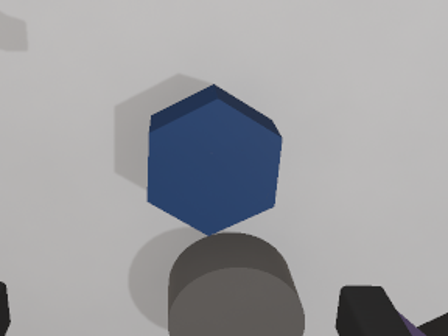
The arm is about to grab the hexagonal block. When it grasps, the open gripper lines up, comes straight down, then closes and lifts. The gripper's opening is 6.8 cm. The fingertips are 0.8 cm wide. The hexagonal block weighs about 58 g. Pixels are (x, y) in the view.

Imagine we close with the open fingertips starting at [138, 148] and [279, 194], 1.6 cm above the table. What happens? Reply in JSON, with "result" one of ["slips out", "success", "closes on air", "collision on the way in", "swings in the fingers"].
{"result": "success"}
